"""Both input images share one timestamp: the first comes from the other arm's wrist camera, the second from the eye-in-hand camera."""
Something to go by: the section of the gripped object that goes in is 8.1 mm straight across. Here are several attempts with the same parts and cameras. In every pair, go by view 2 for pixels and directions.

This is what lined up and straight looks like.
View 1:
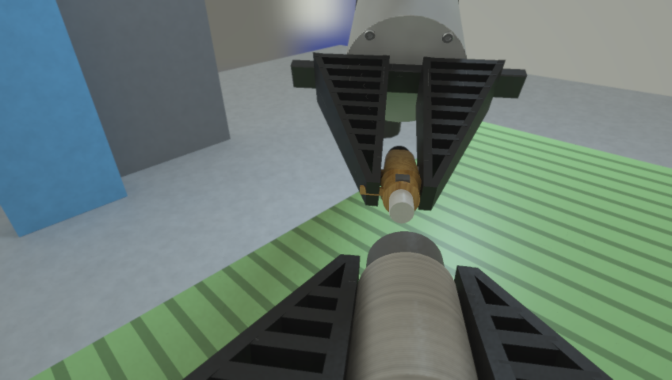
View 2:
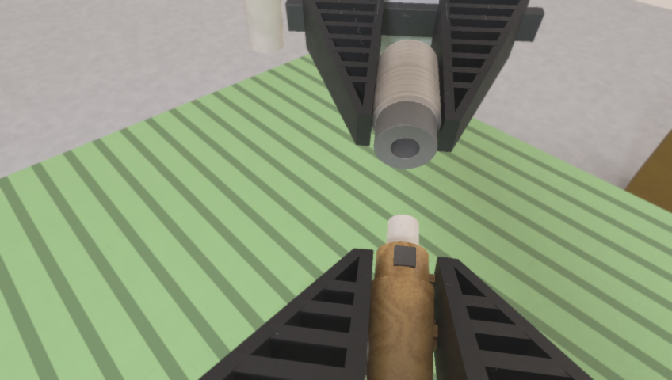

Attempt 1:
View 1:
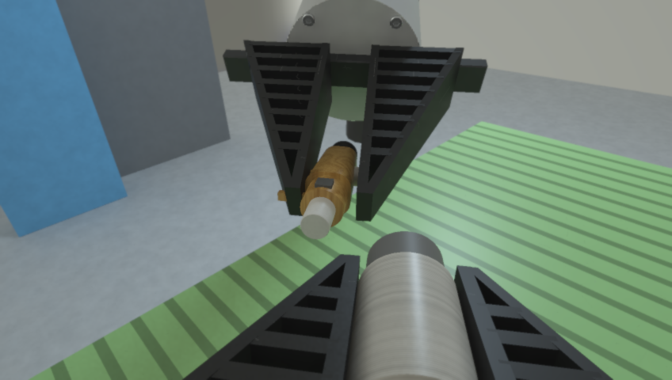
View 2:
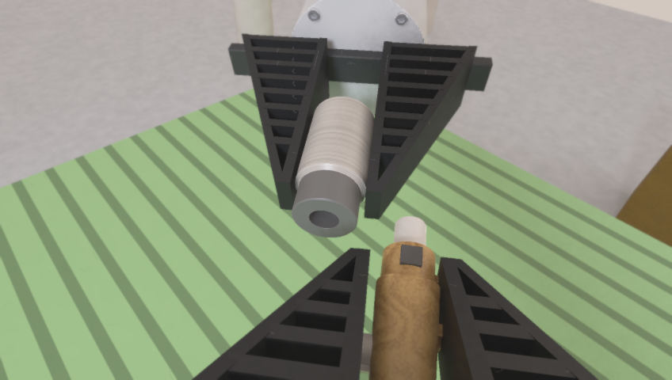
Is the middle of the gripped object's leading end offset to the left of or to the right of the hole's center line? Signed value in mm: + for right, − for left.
24
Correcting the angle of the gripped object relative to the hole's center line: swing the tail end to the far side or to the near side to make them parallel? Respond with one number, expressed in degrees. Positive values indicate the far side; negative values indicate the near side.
2.1
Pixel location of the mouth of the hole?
(323, 219)

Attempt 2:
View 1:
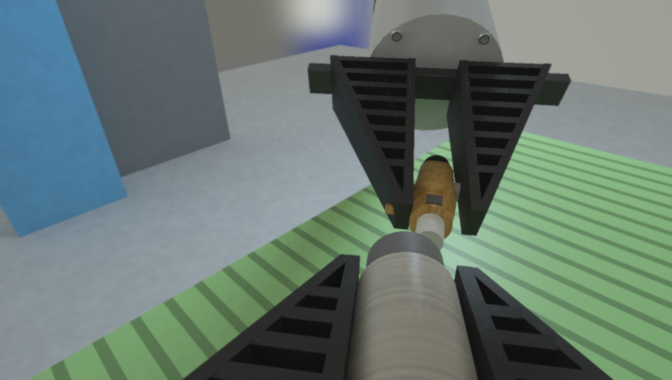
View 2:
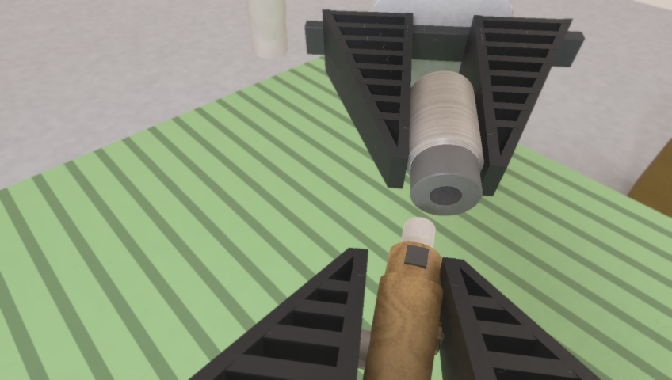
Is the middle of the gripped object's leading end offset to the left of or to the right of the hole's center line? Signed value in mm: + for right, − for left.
-7
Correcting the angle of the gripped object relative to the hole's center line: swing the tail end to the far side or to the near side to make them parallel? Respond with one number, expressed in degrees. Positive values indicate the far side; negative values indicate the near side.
4.2
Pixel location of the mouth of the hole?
(445, 196)

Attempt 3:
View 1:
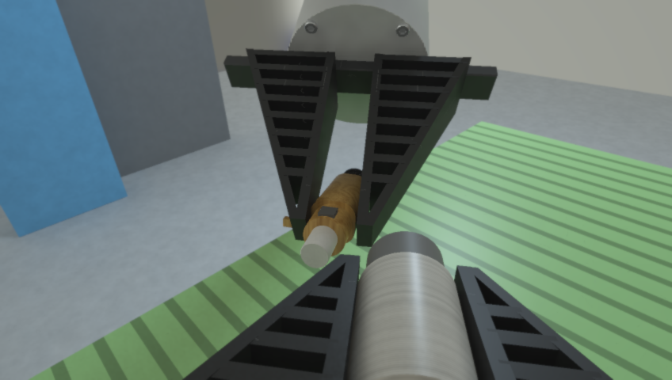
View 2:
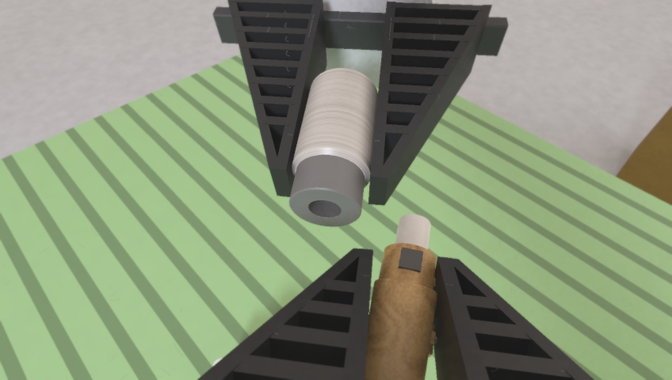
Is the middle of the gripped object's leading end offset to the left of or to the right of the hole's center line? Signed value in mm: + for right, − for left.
24
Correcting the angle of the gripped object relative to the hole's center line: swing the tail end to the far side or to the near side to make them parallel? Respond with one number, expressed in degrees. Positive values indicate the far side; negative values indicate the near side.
-0.6
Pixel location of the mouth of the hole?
(324, 209)
